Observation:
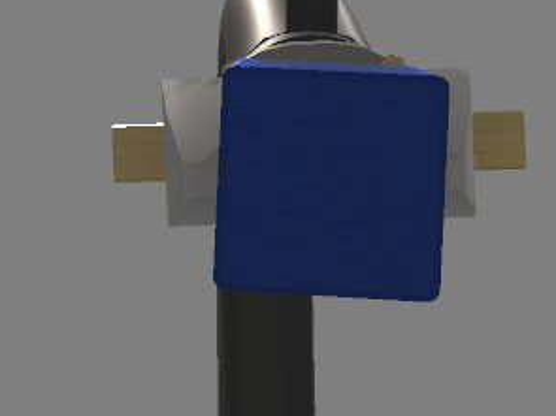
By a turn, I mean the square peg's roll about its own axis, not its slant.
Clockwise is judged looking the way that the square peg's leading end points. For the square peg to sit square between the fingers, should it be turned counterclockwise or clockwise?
Clockwise
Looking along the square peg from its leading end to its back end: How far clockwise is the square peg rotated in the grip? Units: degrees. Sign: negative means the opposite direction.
5
